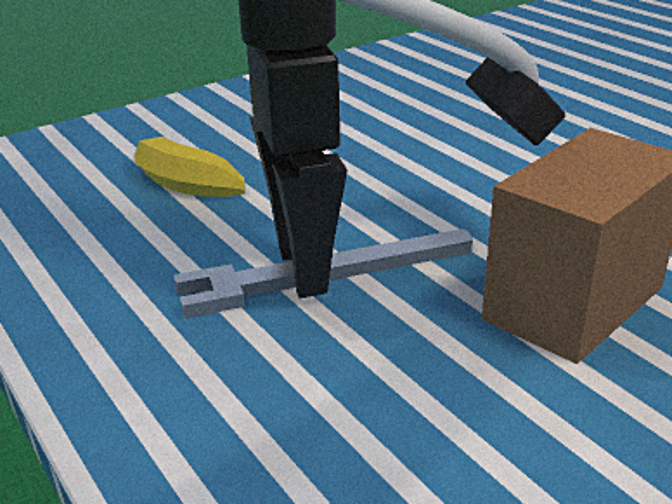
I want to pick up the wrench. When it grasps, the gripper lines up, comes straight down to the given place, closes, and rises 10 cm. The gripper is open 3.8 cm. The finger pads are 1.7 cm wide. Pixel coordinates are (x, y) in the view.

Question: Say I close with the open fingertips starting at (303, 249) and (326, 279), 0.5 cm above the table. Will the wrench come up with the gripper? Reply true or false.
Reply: true
